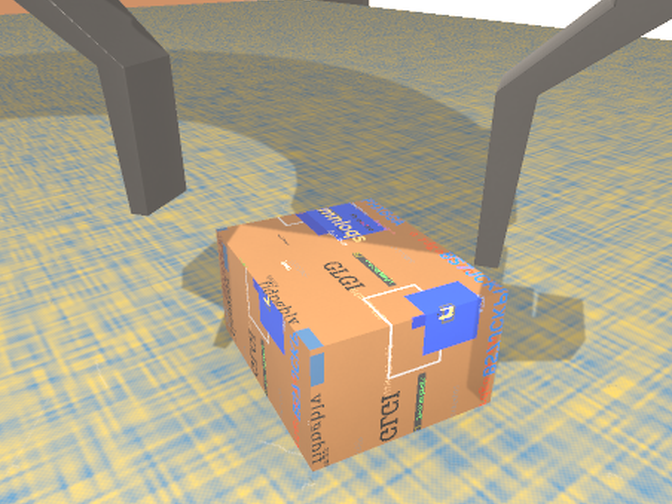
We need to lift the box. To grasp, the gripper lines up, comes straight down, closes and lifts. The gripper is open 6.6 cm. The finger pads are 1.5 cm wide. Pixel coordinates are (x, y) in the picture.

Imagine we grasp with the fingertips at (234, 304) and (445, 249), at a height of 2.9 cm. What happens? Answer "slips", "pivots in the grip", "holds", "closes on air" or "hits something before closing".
holds
